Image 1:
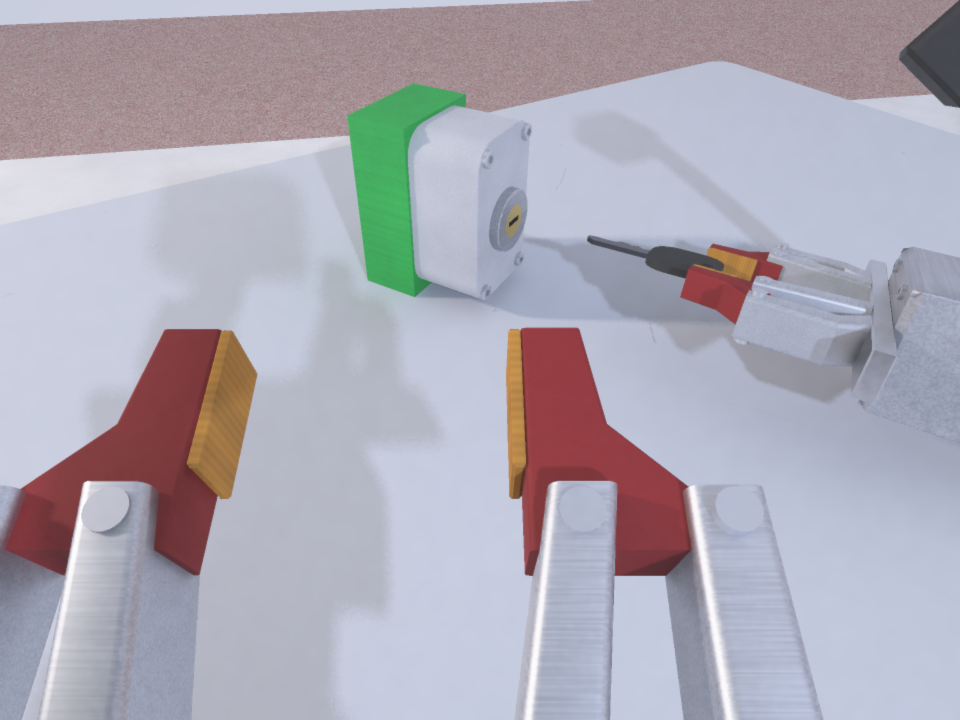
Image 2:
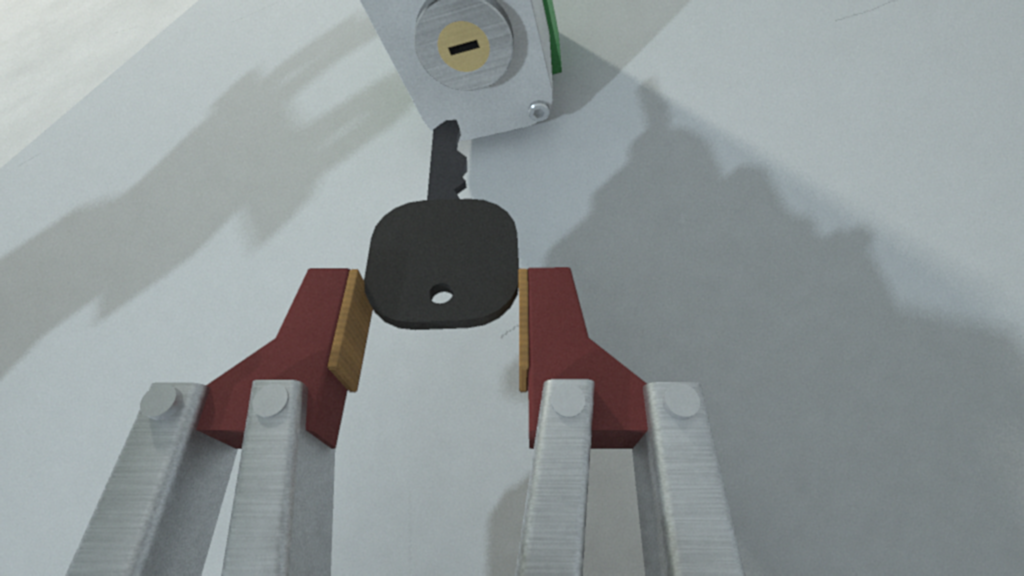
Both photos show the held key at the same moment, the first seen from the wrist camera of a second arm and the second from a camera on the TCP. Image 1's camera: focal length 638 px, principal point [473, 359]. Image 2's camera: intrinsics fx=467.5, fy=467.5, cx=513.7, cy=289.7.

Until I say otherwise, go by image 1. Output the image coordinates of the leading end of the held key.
[588, 238]
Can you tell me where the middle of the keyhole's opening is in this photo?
[513, 221]
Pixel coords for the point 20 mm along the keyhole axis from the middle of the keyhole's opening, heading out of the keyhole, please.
[557, 233]
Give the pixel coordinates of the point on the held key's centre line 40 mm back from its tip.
[690, 265]
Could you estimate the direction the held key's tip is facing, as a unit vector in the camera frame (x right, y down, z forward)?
[-0.88, -0.32, 0.35]
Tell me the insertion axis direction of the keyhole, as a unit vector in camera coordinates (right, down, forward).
[-0.86, -0.33, 0.38]
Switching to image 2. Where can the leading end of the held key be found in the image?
[451, 123]
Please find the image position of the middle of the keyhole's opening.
[463, 47]
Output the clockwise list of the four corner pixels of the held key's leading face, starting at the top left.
[446, 119], [456, 119], [457, 126], [447, 127]
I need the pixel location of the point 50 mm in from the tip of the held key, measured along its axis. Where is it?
[440, 319]
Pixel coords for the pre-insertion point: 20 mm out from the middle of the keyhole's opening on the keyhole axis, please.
[458, 94]
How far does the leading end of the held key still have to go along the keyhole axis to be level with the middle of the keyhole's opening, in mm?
33 mm
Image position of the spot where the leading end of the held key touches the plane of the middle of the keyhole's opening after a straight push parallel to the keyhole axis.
[461, 41]
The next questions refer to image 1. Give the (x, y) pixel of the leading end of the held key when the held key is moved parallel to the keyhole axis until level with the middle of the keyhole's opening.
[513, 217]
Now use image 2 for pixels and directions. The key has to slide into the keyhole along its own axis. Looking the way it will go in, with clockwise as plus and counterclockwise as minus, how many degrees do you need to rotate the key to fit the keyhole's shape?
-15°
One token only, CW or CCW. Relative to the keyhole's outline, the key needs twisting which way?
CCW
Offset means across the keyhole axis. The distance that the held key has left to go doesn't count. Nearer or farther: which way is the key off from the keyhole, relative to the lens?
Nearer
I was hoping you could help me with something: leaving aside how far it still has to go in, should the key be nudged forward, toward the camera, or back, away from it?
back
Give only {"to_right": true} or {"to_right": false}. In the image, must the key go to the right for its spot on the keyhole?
{"to_right": true}
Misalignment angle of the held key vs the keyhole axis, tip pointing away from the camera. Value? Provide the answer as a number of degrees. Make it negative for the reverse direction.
1
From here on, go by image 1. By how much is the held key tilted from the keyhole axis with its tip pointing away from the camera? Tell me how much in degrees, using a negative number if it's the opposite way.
-2
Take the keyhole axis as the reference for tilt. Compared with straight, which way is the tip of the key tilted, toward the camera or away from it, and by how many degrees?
Toward the camera, 2°
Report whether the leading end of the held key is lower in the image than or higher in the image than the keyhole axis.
higher
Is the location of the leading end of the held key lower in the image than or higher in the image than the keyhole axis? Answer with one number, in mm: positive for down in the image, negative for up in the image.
-2
